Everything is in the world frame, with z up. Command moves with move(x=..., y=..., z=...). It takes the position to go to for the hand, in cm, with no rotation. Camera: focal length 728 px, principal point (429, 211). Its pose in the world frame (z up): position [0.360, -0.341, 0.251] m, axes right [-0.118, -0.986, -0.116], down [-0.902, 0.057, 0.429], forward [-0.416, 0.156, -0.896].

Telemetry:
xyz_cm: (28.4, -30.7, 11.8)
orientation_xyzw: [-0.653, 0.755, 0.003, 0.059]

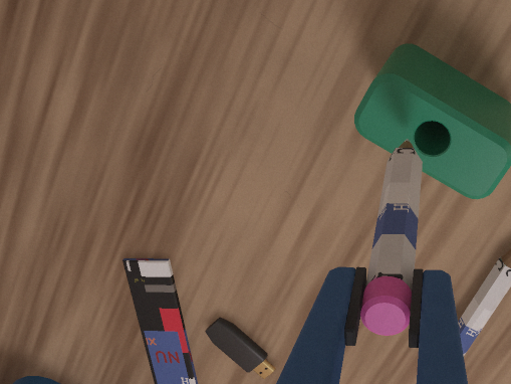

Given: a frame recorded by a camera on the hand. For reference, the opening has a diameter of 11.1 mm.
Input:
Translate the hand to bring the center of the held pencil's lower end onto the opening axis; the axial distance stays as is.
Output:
move(x=28.2, y=-31.4, z=11.8)
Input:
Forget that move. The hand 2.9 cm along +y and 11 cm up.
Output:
move(x=28.4, y=-27.8, z=22.8)
